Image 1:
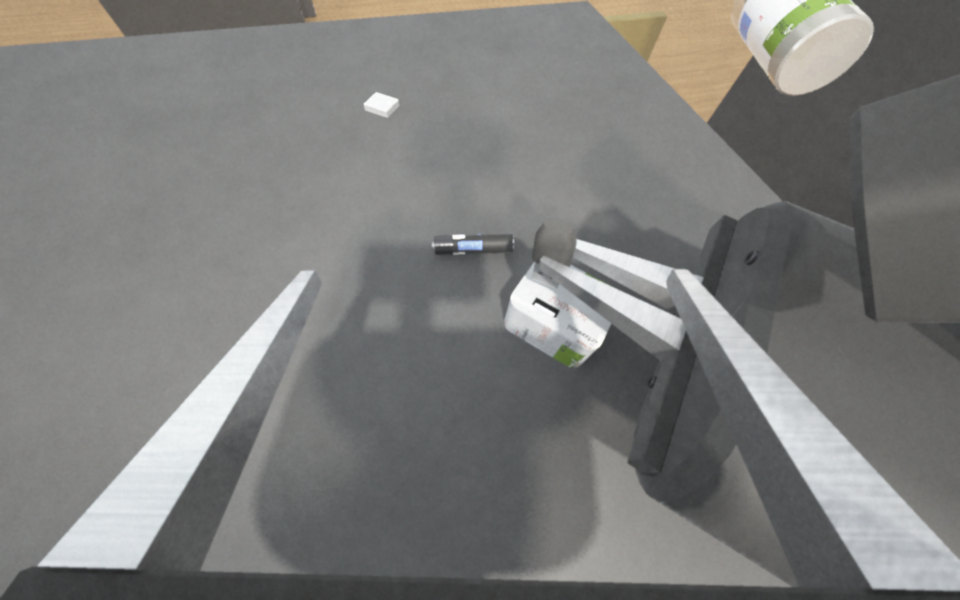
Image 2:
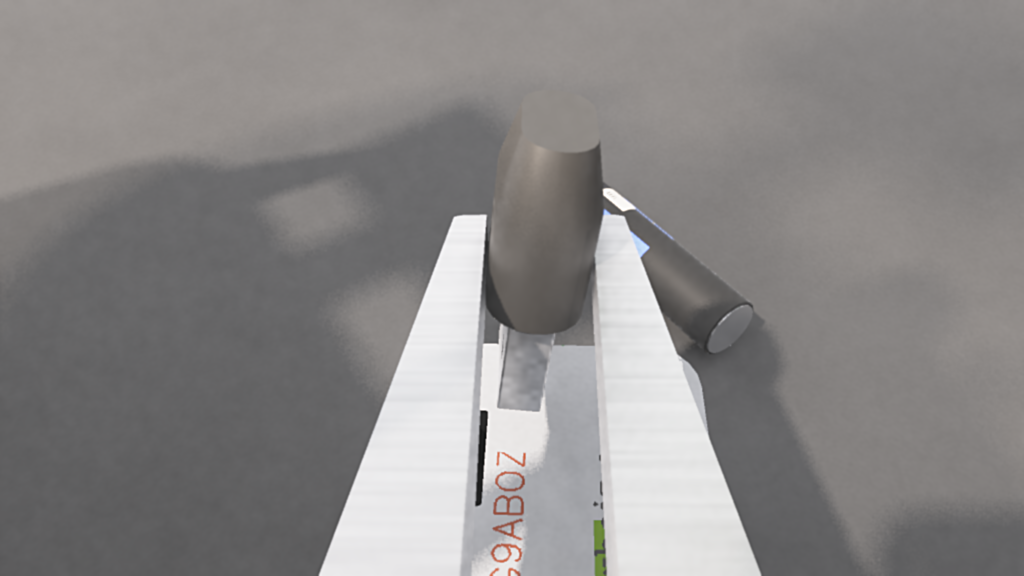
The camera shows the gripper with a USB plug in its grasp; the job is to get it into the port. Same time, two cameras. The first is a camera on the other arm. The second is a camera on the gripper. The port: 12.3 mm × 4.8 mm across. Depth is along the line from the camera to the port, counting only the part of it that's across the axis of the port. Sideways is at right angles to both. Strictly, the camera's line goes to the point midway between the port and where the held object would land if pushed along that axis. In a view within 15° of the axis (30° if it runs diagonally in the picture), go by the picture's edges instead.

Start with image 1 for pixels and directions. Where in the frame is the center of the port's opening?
x=545, y=307

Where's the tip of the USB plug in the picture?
x=546, y=281

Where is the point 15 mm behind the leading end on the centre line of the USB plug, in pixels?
x=552, y=255

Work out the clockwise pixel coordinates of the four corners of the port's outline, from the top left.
x=536, y=296, x=560, y=310, x=555, y=318, x=531, y=304

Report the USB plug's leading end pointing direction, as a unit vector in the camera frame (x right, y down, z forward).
[0.00, 0.64, 0.77]

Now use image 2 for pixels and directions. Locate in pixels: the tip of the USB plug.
x=518, y=370

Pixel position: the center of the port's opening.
x=464, y=455

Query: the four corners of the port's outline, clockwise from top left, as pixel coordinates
x=448, y=409, x=488, y=410, x=481, y=506, x=437, y=505

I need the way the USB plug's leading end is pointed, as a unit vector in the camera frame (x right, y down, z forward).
[-0.11, 0.77, 0.63]

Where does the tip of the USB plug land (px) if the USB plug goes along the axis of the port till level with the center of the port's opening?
x=520, y=417

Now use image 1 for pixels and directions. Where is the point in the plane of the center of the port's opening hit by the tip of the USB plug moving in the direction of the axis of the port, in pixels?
x=541, y=291

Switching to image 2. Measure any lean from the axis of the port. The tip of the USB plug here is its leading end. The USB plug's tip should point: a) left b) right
b

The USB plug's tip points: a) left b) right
a

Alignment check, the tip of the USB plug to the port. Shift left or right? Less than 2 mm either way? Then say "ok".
left

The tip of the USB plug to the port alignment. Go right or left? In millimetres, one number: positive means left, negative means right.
+7

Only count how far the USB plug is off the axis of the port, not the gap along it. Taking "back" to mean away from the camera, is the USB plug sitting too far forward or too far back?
too far back

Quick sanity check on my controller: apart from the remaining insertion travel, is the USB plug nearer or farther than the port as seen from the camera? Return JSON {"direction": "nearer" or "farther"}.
{"direction": "farther"}

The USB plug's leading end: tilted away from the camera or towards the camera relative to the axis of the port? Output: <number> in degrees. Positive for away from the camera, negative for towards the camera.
-7.5

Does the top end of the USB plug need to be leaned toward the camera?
Yes
